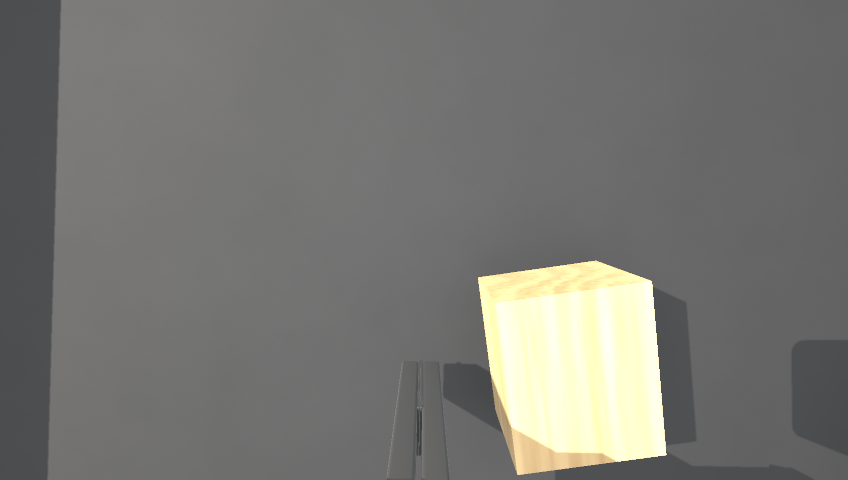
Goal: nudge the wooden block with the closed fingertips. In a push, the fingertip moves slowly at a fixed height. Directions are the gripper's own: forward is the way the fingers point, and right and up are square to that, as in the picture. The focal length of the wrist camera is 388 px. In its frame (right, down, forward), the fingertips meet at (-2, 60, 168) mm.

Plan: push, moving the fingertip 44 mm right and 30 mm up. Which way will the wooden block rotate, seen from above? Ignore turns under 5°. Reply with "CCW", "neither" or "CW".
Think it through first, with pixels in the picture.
The push goes from (420, 378) to (524, 314).
In the picture, it goes mostly right.
The center of mass is at (561, 355).
The push's line passes above the center of mass.
Pushing right, above the center of mass, turns it clockwise.
Answer: CW
